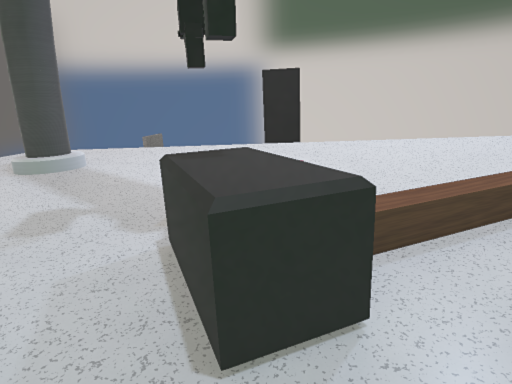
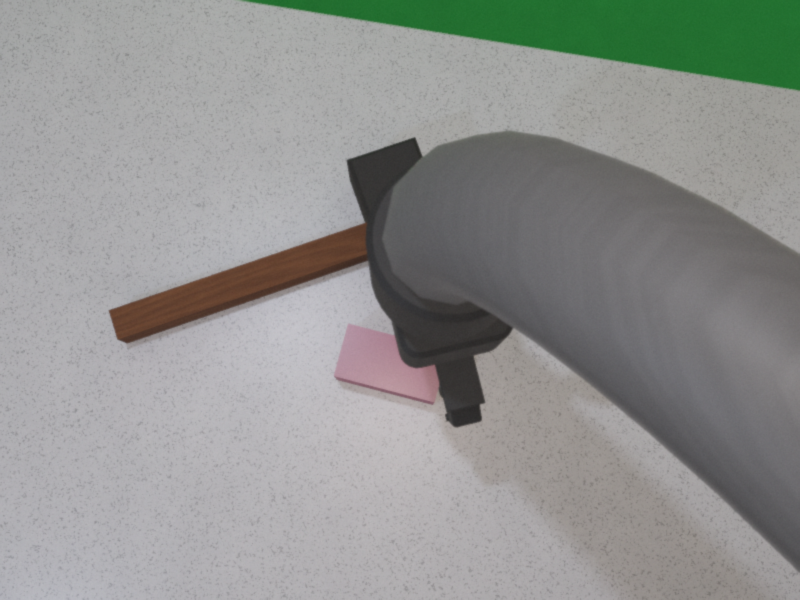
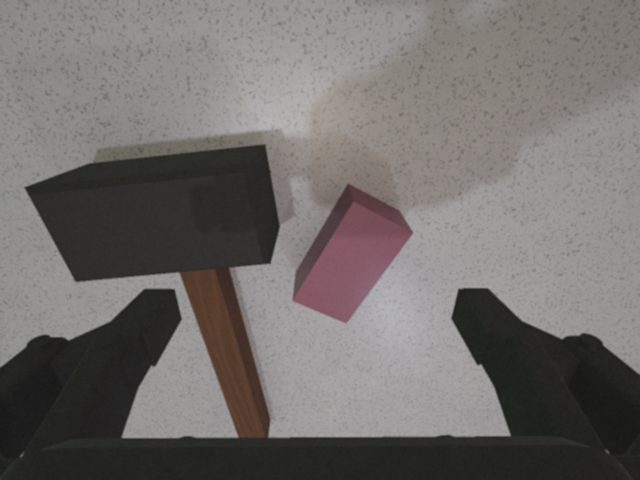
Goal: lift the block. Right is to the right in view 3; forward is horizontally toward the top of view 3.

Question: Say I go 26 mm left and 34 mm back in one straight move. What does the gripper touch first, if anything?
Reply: Nothing
